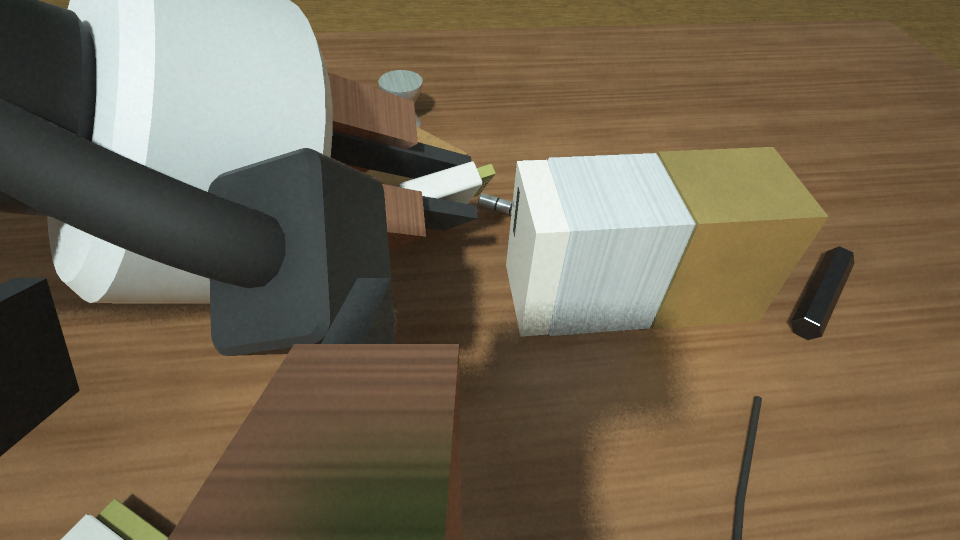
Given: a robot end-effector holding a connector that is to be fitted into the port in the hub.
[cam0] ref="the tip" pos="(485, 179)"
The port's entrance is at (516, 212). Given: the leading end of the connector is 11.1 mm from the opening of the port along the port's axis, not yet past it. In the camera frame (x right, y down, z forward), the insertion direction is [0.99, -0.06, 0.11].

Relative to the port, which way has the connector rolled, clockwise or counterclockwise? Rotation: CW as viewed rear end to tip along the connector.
clockwise

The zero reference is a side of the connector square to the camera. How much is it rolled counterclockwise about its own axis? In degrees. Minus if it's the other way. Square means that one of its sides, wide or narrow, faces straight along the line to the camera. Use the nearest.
+15

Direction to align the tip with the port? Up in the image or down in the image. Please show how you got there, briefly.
Tip at (485, 179), port at (516, 212)
Gap along the axis ≈ 11.1 mm
Pushed straight in, it lands at (514, 178)
Its miss has a component of 33.9 px up in the image
Scale that way ≈ 2.61 px/mm
Offset = 33.9 / 2.61 = 13.0 mm
Answer: down

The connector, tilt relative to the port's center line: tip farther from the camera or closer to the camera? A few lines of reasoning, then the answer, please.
If it were straight, the connector would be seen about 83° from end-on
It's seen about 68° from end-on
Its rear end leans 83 - 68 = 15° closer to the camera, so its tip points farther from the camera
Answer: farther
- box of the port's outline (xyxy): [512, 185, 519, 238]
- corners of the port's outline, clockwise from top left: (517, 185), (519, 192), (514, 238), (512, 230)
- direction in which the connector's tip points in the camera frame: [0.89, -0.33, 0.32]
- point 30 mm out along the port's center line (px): (438, 216)
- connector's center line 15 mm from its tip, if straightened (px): (446, 181)
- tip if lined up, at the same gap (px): (487, 213)
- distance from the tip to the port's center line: 13.1 mm
